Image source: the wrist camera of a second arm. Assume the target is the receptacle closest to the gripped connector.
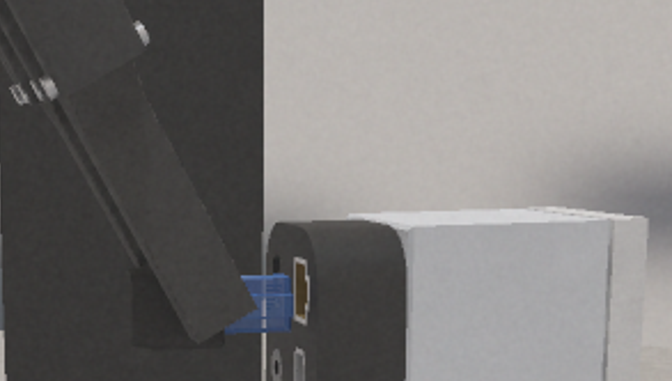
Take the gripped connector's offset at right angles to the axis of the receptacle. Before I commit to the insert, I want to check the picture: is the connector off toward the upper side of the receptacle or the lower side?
It's off toward the lower side in the picture.
